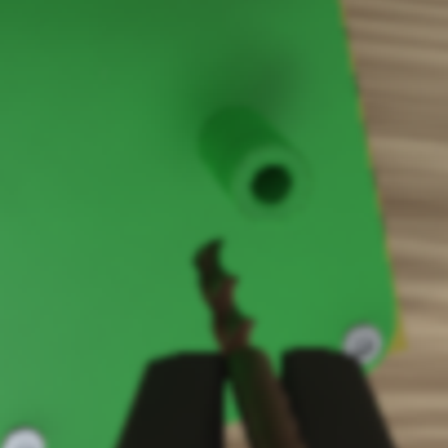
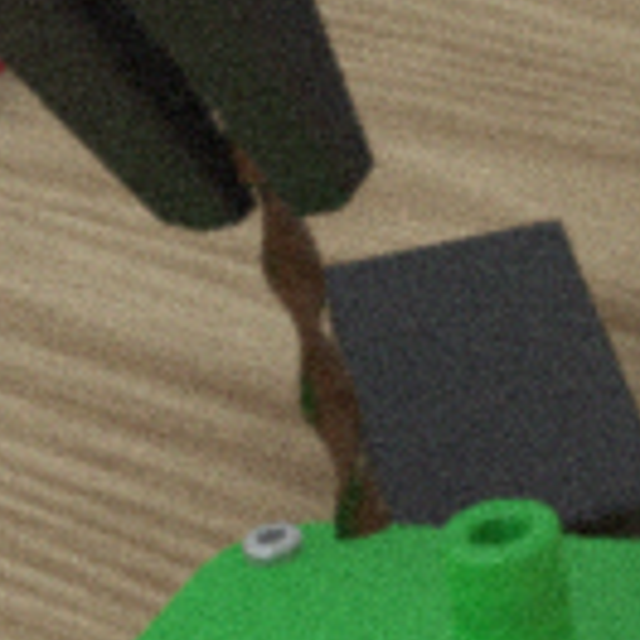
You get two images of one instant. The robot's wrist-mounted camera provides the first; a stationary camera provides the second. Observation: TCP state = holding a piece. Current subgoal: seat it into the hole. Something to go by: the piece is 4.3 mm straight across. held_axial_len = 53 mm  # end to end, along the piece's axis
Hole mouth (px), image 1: [273, 185]
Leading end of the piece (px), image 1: [208, 251]
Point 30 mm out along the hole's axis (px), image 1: [361, 285]
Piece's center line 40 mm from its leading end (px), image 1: [267, 422]
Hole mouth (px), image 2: [498, 527]
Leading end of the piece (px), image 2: [364, 532]
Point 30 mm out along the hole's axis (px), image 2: [438, 161]
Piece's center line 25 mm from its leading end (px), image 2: [280, 225]
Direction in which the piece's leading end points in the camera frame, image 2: [0.20, 0.94, 0.27]
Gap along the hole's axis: 1.6 mm
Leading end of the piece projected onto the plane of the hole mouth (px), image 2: [367, 551]
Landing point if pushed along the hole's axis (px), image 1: [204, 246]

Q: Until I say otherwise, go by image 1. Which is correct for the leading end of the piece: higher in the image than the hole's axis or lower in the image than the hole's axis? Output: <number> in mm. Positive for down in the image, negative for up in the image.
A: 6.1

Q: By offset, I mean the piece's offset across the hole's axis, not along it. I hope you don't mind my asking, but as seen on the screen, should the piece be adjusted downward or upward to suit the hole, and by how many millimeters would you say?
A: Upward, 6.1 mm

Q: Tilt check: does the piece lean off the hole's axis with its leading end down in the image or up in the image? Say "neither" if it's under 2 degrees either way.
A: neither

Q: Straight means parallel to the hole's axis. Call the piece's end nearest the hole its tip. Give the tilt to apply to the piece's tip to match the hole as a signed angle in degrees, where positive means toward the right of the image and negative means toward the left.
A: -6°
